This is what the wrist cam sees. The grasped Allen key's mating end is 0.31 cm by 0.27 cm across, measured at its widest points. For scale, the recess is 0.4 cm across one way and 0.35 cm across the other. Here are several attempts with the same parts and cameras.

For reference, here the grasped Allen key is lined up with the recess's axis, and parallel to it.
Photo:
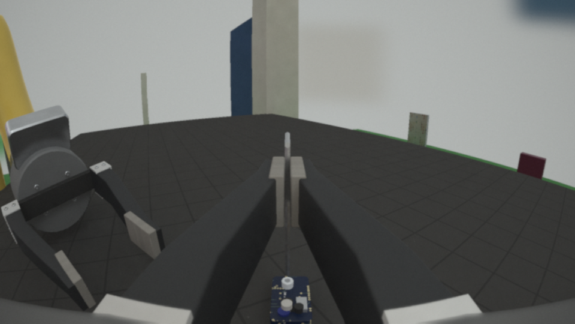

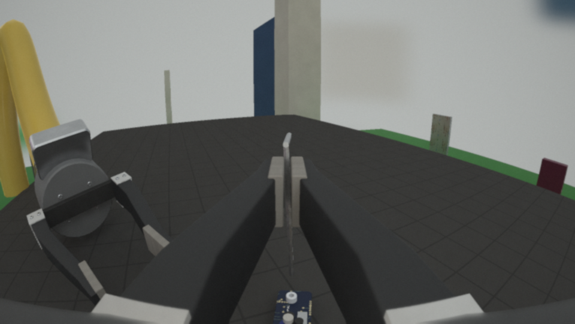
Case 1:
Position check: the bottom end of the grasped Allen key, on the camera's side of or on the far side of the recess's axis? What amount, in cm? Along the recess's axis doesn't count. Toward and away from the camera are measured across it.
0.5 cm to the camera's side

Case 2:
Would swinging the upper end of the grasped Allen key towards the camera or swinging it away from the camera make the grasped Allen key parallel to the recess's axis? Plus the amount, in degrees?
1° towards

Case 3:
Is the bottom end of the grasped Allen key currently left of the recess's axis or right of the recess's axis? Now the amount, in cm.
0.0 cm

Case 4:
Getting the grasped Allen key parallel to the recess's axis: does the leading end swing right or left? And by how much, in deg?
2° left
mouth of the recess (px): [291, 295]
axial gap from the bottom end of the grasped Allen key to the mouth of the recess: 2.3 cm

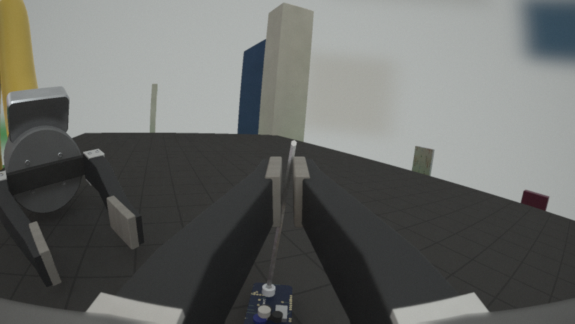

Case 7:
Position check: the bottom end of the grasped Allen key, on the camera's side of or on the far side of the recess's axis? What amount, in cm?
0.1 cm to the far side

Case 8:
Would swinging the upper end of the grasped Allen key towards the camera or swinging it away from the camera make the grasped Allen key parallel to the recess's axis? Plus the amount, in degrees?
6° towards

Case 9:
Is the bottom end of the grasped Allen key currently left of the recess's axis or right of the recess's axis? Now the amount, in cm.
0.0 cm

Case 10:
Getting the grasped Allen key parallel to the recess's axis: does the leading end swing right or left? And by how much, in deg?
5° right
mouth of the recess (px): [268, 286]
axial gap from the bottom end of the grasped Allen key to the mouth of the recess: 0.1 cm

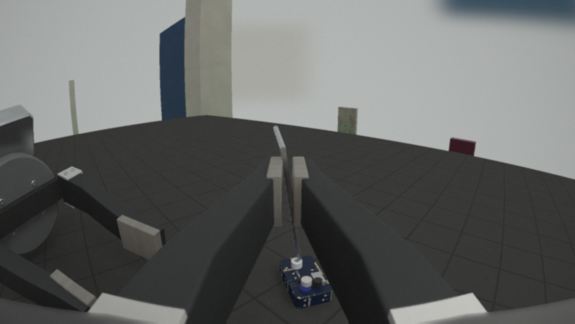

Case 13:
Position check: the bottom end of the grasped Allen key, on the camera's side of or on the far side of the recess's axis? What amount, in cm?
0.1 cm to the far side

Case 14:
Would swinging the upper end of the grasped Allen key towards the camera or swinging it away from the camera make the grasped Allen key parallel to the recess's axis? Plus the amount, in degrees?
13° away

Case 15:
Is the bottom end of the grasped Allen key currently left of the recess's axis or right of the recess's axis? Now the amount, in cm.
0.2 cm right

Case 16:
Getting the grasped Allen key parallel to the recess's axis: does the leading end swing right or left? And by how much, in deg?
7° left
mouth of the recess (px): [296, 260]
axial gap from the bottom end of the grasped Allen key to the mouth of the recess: 0.1 cm

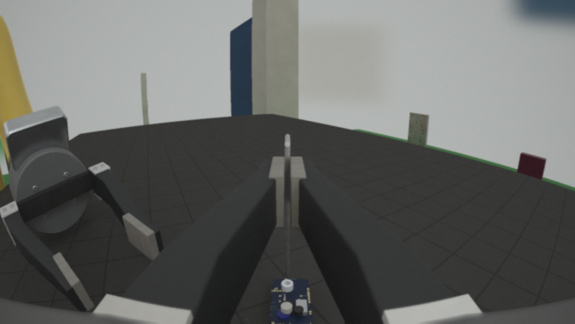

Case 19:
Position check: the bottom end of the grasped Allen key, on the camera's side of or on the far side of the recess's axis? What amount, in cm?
0.1 cm to the camera's side

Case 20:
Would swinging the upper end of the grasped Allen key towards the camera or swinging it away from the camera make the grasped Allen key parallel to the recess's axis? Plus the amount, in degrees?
3° towards

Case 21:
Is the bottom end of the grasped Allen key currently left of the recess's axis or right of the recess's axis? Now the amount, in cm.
0.0 cm

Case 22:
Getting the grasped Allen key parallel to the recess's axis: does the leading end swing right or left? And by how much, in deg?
0°
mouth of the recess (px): [287, 282]
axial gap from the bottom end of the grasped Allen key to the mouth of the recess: 0.6 cm

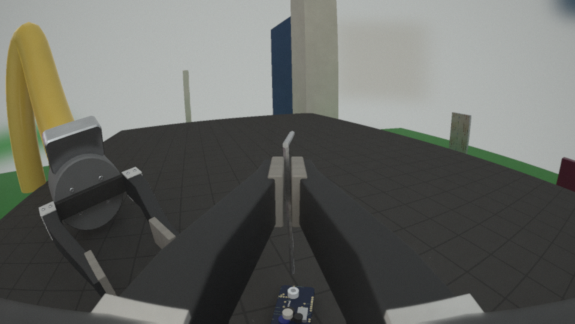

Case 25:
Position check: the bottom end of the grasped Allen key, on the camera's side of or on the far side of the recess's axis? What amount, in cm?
0.2 cm to the camera's side

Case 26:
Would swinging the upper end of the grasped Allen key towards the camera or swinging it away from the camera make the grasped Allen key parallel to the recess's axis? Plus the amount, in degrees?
1° away

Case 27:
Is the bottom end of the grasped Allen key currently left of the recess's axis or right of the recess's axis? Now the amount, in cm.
0.0 cm

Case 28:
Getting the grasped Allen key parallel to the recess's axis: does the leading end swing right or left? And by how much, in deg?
1° left
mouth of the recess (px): [293, 290]
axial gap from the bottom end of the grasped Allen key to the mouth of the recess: 1.8 cm

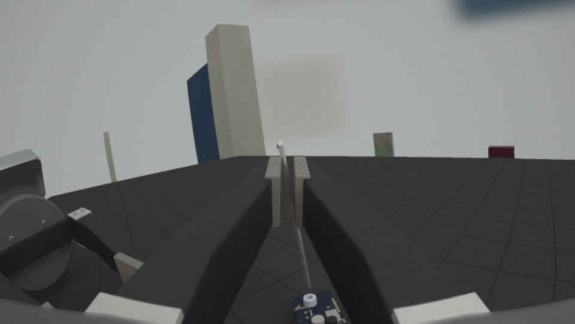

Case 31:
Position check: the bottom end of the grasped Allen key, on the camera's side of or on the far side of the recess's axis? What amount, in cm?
0.1 cm to the far side

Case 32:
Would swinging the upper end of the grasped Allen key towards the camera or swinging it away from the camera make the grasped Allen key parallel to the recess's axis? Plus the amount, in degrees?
7° towards

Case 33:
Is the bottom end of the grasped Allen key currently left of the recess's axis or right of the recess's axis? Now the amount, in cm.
0.0 cm

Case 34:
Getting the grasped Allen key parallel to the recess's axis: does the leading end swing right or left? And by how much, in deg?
3° left
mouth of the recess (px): [309, 297]
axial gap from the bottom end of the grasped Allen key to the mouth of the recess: 0.6 cm

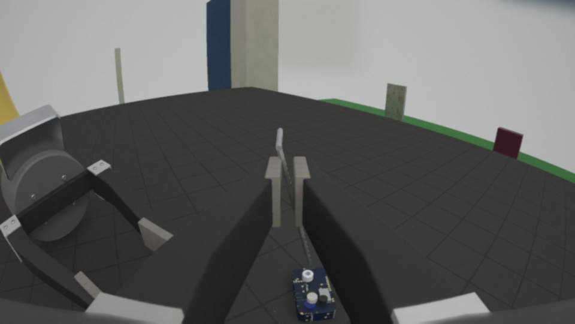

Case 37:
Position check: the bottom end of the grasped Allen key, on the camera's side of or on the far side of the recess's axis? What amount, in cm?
0.1 cm to the camera's side

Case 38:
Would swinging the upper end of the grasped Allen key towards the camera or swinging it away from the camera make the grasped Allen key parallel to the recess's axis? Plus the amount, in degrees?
3° away

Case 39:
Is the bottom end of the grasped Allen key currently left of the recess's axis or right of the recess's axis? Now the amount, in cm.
0.1 cm right

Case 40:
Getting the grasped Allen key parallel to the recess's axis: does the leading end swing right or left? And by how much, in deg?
13° left
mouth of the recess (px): [307, 273]
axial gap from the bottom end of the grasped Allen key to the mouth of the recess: 1.1 cm
